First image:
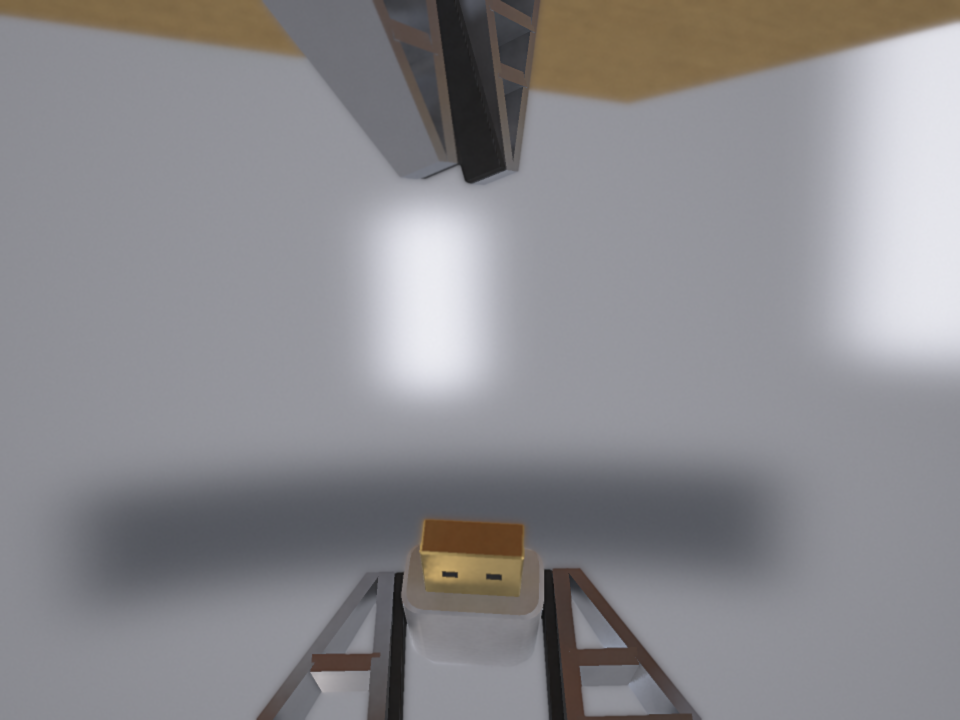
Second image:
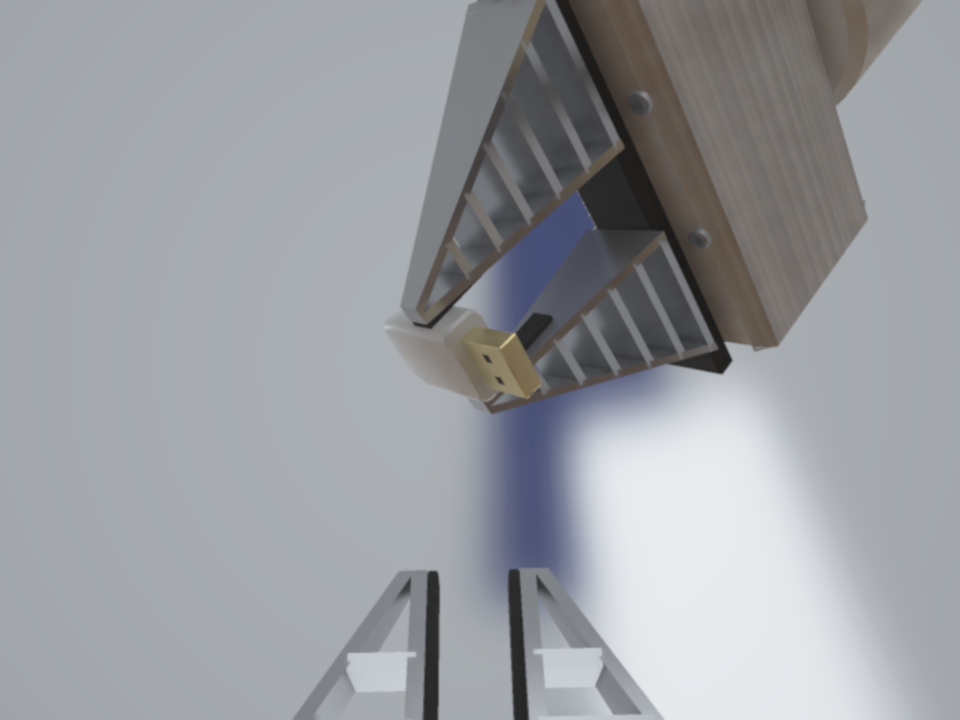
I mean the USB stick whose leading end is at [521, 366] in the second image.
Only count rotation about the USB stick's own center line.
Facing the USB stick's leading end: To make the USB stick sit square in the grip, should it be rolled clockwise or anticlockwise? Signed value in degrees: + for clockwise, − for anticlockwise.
-5
